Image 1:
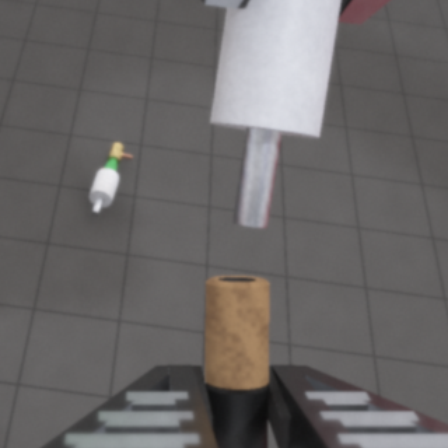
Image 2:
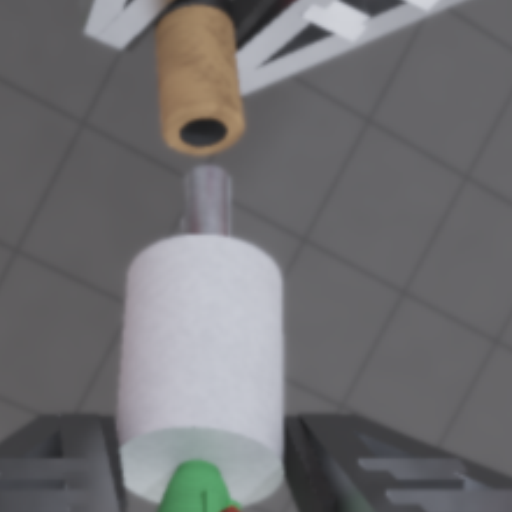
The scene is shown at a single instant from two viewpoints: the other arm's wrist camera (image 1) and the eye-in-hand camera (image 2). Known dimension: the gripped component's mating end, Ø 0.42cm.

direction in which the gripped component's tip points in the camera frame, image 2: [0.11, -0.77, 0.63]
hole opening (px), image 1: (237, 279)
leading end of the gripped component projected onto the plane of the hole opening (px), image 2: (201, 121)

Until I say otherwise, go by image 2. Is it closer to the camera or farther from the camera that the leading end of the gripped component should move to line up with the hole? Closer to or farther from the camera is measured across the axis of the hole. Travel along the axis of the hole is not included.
farther
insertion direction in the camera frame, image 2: [0.00, -0.83, 0.56]
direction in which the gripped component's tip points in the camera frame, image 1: [-0.14, 0.99, 0.07]
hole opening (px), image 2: (203, 132)
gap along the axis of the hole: 6.7 mm
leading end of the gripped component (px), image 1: (249, 225)
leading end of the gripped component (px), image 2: (207, 179)

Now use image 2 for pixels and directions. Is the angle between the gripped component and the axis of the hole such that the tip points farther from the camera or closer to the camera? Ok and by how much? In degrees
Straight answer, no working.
farther, 6°
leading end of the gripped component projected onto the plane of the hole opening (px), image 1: (249, 281)

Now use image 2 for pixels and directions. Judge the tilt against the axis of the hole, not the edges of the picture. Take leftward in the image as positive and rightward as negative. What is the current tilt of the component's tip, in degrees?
-5°
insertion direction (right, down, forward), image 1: [0.00, 1.00, 0.06]
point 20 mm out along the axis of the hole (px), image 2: (220, 317)
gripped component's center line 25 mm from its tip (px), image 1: (281, 16)
